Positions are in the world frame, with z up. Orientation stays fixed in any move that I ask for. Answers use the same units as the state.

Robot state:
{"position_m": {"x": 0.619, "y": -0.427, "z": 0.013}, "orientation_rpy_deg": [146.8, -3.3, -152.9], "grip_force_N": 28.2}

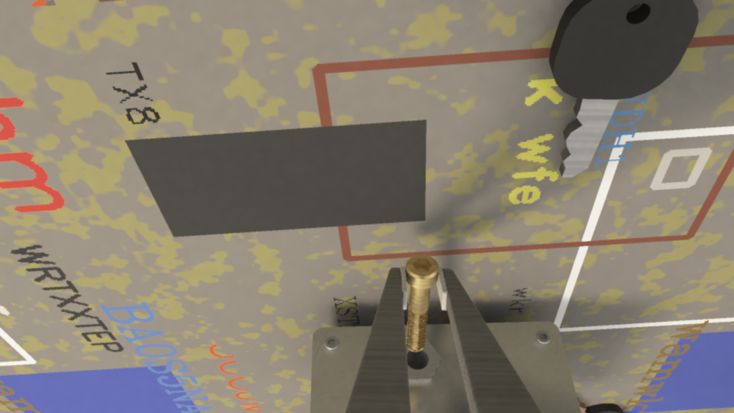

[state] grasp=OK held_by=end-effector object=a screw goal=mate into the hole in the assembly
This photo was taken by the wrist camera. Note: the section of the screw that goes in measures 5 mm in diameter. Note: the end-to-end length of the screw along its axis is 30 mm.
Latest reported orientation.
[146.8, -3.3, -152.9]

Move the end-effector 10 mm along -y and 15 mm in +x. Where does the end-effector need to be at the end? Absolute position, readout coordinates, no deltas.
{"x": 0.634, "y": -0.437, "z": 0.013}
